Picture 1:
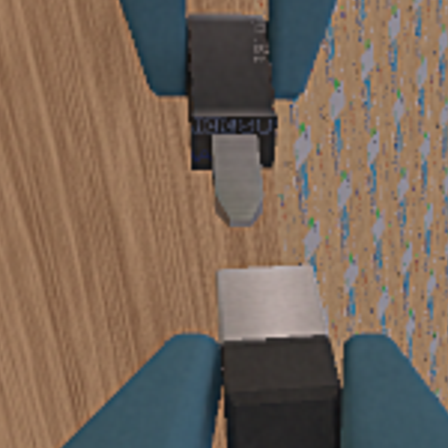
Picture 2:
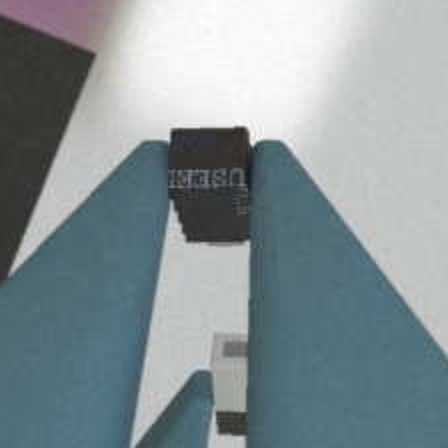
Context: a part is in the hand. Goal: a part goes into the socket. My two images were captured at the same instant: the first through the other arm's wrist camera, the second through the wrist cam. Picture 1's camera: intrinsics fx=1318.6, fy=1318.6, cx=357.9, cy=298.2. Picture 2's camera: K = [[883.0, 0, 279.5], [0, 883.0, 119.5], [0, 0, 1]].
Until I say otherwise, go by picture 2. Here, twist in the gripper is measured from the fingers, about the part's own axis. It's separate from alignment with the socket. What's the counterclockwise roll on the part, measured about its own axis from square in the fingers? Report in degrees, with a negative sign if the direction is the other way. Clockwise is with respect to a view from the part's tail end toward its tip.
1
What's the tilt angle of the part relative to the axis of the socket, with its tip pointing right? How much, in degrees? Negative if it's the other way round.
3
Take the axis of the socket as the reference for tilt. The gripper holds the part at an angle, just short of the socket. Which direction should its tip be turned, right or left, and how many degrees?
Left, 3 degrees
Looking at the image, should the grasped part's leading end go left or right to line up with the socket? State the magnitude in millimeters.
0.7 mm right
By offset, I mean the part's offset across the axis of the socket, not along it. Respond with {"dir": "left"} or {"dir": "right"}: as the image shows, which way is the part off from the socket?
{"dir": "left"}
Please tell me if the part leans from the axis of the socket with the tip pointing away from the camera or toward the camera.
Away
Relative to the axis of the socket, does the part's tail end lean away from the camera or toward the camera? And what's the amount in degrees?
22° toward
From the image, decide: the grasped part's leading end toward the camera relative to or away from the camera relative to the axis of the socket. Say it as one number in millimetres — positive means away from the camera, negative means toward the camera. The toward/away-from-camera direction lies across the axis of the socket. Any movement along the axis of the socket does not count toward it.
3.1
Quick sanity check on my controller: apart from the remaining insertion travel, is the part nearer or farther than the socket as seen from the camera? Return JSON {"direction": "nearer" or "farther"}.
{"direction": "farther"}
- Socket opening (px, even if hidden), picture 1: [265, 297]
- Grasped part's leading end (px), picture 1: [240, 223]
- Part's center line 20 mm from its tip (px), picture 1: [230, 108]
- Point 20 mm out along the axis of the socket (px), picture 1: [252, 215]
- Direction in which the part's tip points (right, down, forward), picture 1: [0.12, 0.76, -0.64]
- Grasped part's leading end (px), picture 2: [228, 242]
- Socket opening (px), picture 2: [239, 349]
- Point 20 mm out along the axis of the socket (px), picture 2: [235, 276]
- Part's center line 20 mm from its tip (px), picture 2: [217, 196]
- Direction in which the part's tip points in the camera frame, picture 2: [0.02, 0.44, 0.90]
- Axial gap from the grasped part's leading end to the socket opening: 24.7 mm
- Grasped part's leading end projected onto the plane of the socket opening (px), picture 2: [234, 334]
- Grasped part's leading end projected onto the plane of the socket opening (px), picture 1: [254, 324]
